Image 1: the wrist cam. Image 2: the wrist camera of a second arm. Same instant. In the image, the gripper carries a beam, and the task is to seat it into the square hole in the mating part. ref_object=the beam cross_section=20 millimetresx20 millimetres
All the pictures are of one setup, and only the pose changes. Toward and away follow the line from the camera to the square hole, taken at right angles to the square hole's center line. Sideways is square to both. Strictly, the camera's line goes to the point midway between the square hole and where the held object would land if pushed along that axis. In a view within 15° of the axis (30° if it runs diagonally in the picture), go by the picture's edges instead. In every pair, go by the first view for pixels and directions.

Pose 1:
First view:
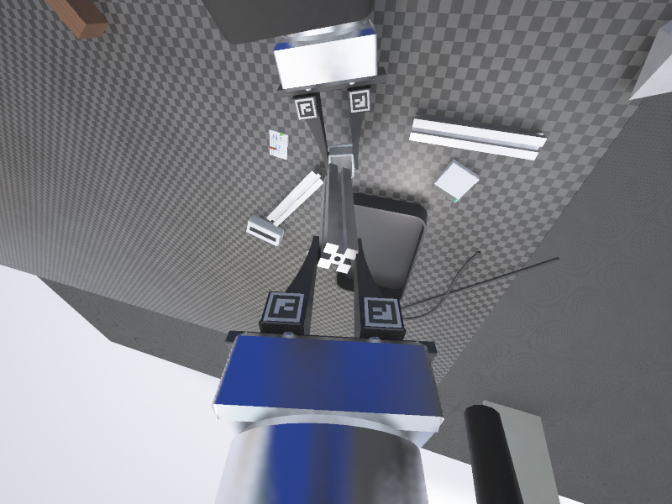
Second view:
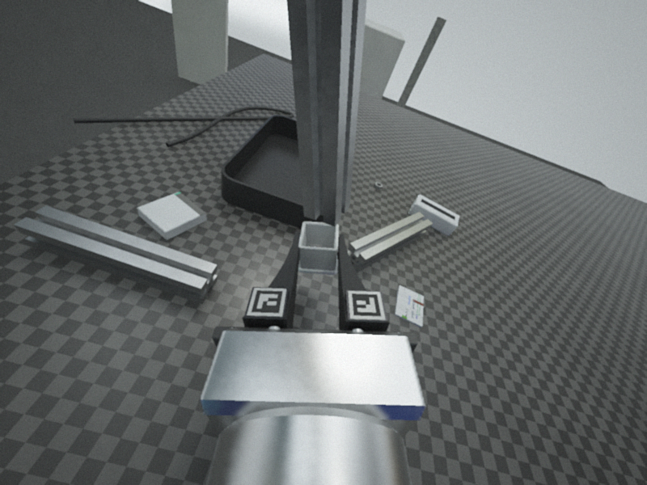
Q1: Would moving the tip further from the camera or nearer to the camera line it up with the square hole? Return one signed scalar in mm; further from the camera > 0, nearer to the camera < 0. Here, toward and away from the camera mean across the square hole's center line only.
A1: -0.6

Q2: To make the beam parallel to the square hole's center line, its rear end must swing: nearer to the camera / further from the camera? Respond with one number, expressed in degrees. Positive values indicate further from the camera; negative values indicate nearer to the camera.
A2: 0.2

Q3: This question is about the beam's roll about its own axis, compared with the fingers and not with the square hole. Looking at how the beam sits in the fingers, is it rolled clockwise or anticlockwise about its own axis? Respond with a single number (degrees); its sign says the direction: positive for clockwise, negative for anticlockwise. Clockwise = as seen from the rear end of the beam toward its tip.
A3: 17.0

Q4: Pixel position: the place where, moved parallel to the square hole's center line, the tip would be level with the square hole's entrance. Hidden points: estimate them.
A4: (337, 167)

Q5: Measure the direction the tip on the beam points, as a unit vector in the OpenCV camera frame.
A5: [0.00, -0.66, 0.76]

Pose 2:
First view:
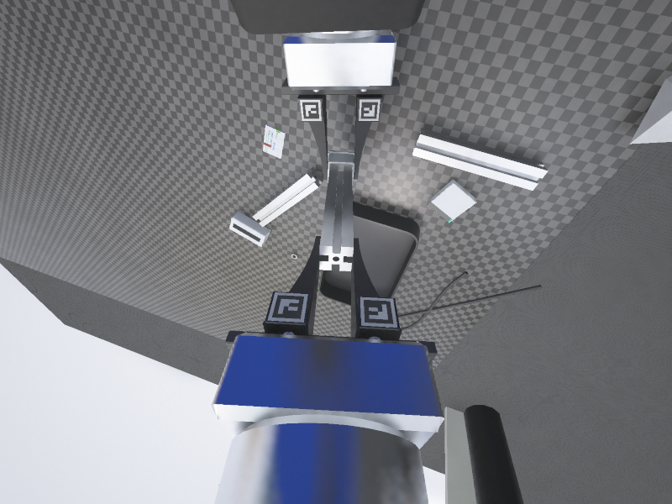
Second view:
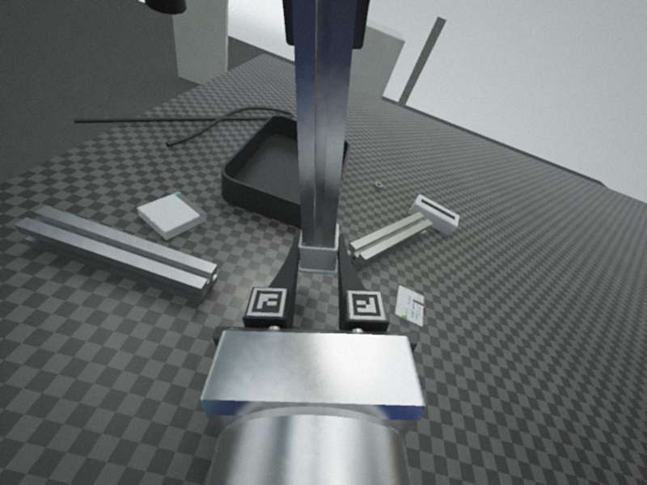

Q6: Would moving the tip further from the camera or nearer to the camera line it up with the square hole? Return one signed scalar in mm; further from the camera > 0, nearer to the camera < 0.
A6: 0.0

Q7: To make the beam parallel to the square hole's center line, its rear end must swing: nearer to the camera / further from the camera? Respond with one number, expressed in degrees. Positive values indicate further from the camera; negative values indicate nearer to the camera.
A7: 0.0

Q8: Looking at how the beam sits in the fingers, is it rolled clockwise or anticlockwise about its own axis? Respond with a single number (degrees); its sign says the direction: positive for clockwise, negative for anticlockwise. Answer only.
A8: 0.0

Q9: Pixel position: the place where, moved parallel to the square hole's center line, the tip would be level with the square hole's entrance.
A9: (340, 174)

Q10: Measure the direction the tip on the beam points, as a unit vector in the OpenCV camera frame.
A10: [0.04, -0.66, 0.75]

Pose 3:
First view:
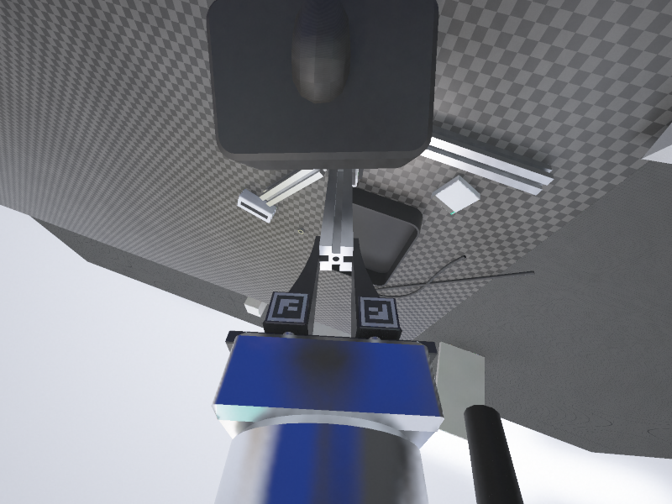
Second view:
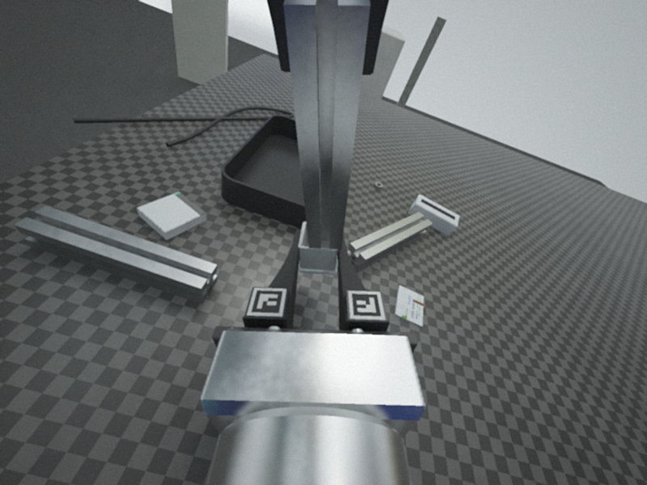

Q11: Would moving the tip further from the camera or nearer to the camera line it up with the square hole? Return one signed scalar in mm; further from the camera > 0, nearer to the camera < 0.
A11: 2.2

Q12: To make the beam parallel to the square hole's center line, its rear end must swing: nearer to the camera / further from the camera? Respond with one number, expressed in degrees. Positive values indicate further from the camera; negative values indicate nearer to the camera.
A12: 12.9

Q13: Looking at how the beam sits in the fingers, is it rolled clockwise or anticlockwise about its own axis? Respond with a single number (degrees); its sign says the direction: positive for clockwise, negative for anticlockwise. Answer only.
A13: -1.3

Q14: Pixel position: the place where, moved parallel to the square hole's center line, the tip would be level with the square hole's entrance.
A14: (340, 174)

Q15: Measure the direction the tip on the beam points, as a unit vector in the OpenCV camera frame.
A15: [0.04, -0.66, 0.75]

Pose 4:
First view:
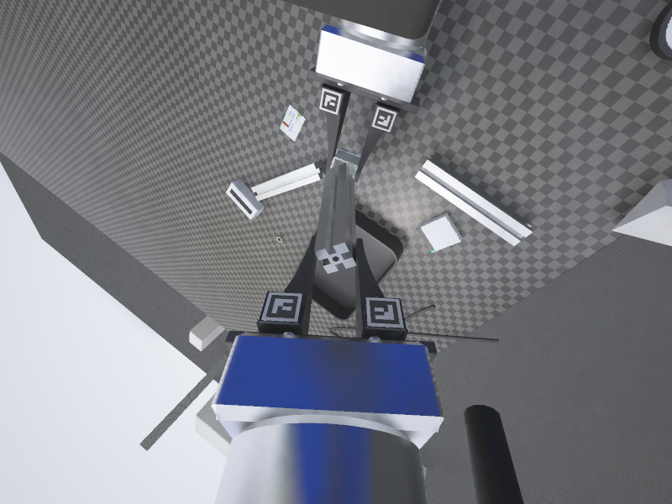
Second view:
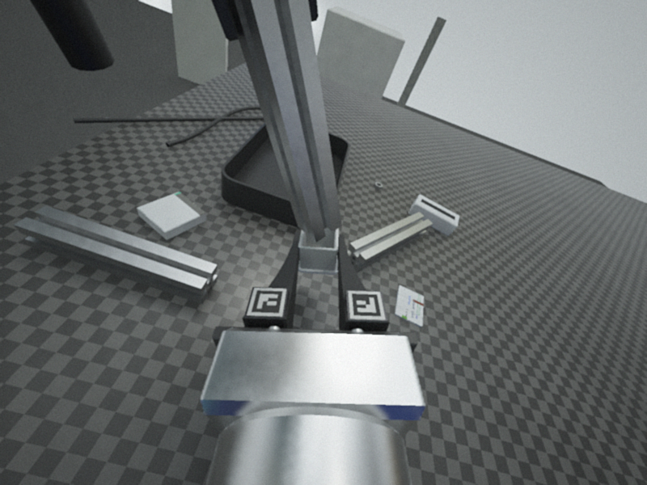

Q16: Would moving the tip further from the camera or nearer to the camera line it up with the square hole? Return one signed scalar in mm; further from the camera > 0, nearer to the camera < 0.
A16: 0.2

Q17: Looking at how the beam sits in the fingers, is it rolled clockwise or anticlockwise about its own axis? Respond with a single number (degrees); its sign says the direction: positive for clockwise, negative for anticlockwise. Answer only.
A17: -25.9

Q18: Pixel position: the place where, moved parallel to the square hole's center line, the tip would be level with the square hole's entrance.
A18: (342, 172)

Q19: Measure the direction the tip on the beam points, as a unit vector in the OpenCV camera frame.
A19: [0.04, -0.66, 0.75]

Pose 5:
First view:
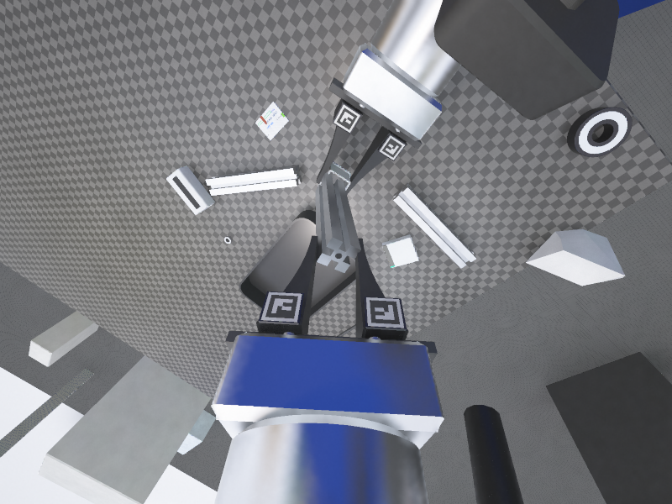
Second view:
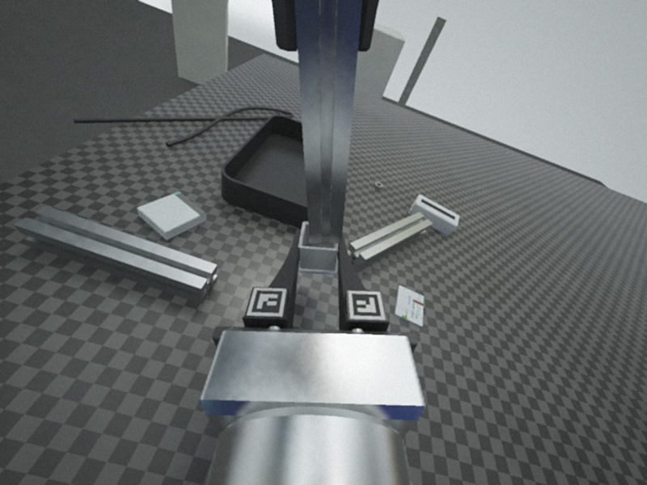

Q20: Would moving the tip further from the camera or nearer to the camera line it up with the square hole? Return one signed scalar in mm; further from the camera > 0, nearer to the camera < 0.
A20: 0.2

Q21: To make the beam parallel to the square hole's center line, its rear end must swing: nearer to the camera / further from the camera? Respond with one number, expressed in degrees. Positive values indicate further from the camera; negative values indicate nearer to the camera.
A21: 1.8

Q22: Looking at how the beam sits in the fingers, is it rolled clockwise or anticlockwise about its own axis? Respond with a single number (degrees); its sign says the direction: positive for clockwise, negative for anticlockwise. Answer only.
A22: 27.0

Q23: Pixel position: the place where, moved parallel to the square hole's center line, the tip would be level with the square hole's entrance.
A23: (329, 186)

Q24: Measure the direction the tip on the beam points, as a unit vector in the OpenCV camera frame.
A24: [-0.07, -0.57, 0.82]
